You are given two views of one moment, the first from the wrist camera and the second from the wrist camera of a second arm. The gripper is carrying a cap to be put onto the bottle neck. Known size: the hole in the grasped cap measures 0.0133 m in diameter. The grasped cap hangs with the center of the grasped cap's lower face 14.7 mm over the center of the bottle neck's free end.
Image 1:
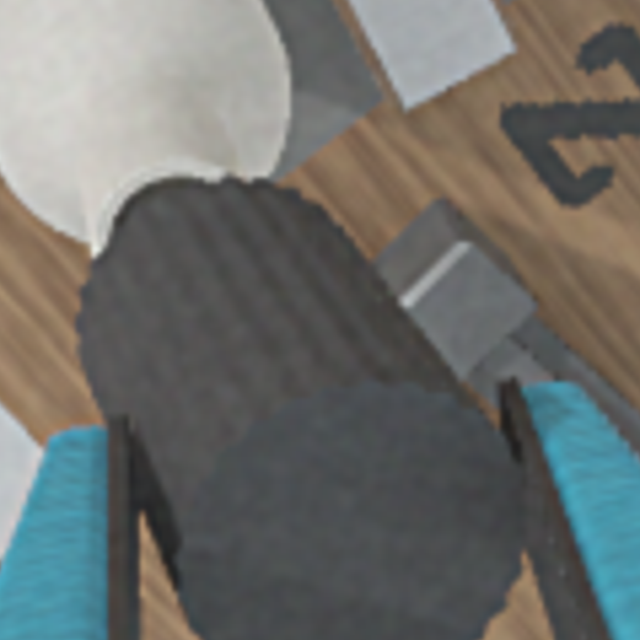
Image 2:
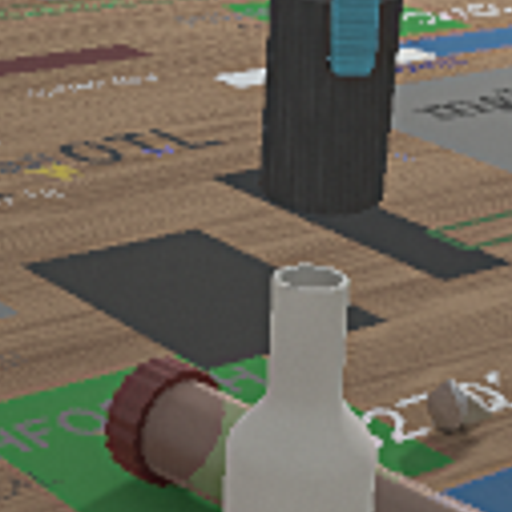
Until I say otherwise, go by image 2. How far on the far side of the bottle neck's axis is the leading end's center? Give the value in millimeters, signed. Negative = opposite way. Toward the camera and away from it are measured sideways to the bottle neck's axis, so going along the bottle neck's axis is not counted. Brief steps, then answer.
Image 2: leading end at [321, 189], bottle neck at [311, 277]
Image 1: leading end at [222, 316], bottle neck at [178, 242]
Let g be the gap along the axis, d the offset away from image 2's camera, and s the offset to the right in image 2
s ≈ 0.8 mm
In image 2 it looks 13.4 mm out along the axis: 0.94 g + 0.35 d = 13.4
In image 1 it looks 1.3 mm across the axis (right is positive): -0.95 d + 0.31 s = 1.3
Solving: g = 14.7 mm, d = -1.1 mm
Answer: -1.1
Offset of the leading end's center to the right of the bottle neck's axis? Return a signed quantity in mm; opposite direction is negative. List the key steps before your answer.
Leading end at [321, 189], bottle neck at [311, 277]
Gap along the axis ≈ 14.7 mm
Pushed straight on, it lands at [316, 280]
Its miss has a component of 5.0 px right
Scale that way ≈ 6.32 px/mm
Offset = 5.0 / 6.32 = 0.8 mm
Answer: 0.8
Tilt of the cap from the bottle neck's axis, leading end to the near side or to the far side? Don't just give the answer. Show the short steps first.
If it were straight, the cap would be seen about 73° from end-on
It's seen about 67° from end-on
Its tail end leans 73 - 67 = 6° to the near side, so its leading end points to the far side
Answer: far side
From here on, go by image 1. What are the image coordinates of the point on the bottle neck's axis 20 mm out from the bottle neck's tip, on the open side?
[214, 362]
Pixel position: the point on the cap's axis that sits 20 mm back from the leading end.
[301, 453]
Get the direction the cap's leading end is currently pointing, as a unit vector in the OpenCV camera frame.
[-0.21, -0.39, 0.89]
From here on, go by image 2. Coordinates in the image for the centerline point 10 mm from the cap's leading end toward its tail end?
[326, 127]
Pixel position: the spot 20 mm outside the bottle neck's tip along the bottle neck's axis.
[318, 153]
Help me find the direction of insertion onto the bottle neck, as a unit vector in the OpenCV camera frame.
[-0.06, 0.87, 0.49]
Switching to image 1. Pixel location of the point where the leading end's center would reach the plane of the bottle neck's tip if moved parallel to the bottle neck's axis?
[195, 231]
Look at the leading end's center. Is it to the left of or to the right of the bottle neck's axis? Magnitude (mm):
1.3 mm right
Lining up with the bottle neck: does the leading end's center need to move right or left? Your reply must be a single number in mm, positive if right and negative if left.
-1.3
